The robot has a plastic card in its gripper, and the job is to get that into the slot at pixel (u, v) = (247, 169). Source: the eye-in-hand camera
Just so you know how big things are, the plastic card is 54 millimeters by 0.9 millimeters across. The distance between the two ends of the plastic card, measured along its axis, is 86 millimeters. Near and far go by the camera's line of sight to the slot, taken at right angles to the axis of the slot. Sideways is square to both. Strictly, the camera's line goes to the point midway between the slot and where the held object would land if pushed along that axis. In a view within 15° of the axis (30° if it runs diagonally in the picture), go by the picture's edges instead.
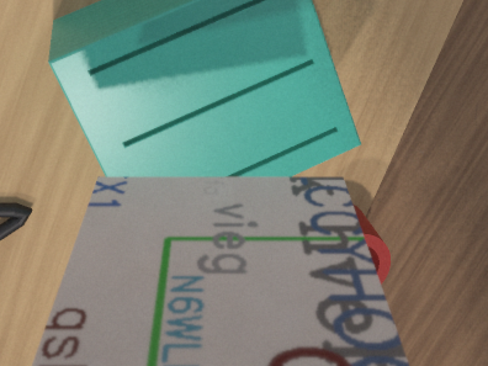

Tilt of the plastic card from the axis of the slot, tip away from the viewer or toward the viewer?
away
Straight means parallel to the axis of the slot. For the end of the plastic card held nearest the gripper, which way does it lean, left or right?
left
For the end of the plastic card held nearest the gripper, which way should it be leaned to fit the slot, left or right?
right
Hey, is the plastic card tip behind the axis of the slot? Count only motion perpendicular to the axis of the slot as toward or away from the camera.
no
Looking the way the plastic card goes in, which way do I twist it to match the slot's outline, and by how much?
Counterclockwise, 21°
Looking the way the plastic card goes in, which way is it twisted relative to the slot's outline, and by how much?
Clockwise, 21°
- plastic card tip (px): (220, 177)
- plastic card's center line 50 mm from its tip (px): (220, 350)
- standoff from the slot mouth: 30.1 mm
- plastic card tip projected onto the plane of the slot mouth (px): (197, 119)
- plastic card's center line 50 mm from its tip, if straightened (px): (288, 348)
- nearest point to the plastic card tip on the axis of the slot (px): (279, 234)
